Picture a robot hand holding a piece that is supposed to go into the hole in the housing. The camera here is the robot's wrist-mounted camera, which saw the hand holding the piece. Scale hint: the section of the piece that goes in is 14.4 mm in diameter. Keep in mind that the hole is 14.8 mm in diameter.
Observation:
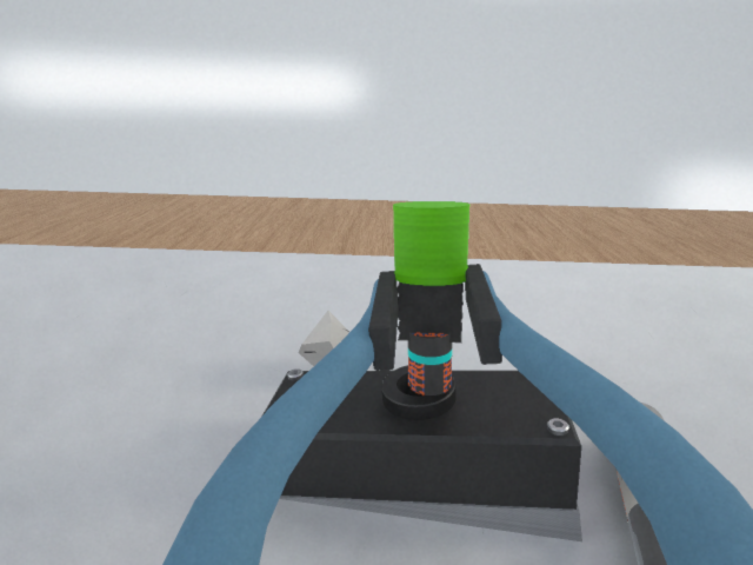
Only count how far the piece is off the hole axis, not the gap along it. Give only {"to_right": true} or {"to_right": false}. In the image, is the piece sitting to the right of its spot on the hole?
{"to_right": true}

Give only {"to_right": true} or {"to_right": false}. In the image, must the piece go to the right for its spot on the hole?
{"to_right": false}

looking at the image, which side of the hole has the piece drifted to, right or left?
right

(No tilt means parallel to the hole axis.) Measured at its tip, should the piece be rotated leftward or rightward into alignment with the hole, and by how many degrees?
Rightward, 3°

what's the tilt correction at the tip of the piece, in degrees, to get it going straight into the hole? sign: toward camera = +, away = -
-2°

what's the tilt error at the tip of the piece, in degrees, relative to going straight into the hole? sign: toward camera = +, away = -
+2°

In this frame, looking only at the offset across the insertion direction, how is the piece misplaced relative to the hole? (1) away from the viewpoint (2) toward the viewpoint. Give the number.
2

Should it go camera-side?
No.

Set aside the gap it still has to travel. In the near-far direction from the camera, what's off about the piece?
It's too near the camera.
